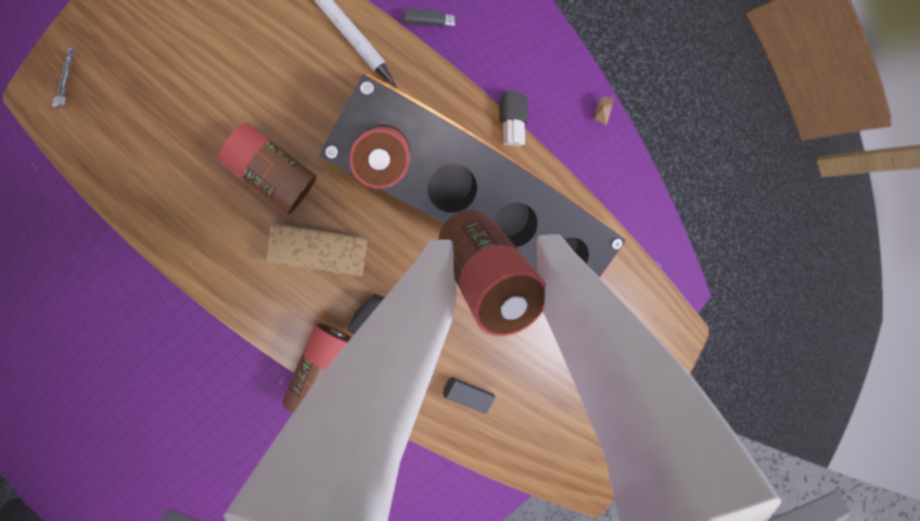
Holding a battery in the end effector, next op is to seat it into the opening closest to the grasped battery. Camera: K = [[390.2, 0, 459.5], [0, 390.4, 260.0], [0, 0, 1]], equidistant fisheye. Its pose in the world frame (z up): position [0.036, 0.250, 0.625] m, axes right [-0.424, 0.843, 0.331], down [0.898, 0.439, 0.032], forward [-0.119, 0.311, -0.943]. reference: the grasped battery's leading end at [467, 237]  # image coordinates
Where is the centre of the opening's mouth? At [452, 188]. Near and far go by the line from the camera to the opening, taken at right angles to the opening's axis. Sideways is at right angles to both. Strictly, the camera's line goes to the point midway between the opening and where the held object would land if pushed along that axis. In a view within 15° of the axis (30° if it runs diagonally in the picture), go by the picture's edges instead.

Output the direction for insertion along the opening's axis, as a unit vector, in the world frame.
[-0.41, 0.00, -0.91]

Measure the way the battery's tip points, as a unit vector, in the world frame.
[-0.42, -0.19, -0.89]

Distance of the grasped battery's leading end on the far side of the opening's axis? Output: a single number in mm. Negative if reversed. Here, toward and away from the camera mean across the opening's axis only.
10.8

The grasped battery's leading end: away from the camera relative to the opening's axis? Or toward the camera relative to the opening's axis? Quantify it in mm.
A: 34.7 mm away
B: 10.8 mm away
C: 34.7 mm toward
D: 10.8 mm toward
B

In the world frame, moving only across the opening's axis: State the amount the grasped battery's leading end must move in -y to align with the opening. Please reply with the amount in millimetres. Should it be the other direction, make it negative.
7.0

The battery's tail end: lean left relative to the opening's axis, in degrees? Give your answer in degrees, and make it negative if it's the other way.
-5

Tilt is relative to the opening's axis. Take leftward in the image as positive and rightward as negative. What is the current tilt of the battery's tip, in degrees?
5°

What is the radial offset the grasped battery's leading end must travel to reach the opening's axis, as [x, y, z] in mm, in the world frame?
[-8.1, -7.0, 3.6]

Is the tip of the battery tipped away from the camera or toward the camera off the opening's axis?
toward

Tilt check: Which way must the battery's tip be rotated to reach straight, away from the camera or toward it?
The tip must be rotated 10° away from the camera.

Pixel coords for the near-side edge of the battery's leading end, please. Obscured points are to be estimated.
[456, 213]

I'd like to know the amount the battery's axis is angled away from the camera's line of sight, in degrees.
32

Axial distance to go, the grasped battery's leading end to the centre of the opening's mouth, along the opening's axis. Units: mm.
Can't tell exactly from nearly end-on: probably 36 to 58 mm. A side view would settle it.

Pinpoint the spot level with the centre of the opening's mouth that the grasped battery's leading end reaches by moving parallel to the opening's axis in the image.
[455, 209]

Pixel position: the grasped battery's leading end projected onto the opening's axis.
[464, 212]
